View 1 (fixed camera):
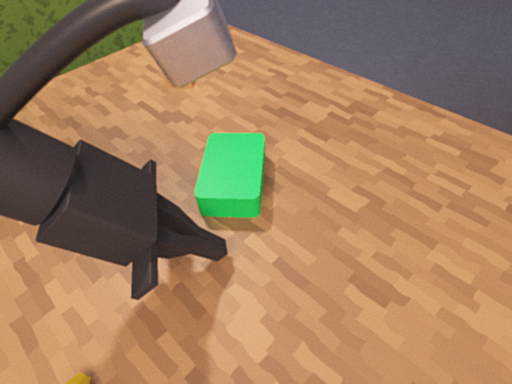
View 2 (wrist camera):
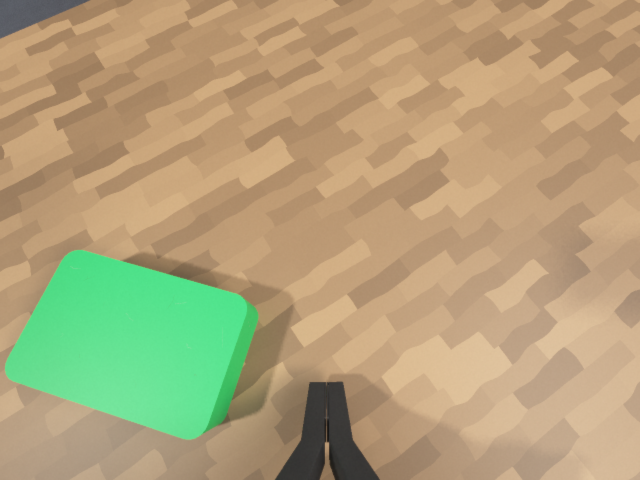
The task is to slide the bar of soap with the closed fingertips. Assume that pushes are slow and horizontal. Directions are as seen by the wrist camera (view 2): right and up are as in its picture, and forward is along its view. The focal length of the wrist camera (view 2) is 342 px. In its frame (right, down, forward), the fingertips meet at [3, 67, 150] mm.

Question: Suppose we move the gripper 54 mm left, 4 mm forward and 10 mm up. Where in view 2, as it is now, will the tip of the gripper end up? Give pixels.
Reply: [207, 367]

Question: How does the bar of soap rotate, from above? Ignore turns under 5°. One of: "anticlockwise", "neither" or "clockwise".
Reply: neither

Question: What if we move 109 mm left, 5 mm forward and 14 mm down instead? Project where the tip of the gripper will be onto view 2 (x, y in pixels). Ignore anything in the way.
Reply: [85, 419]

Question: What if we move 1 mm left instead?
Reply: [323, 393]

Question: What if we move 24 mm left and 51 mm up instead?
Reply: [272, 276]
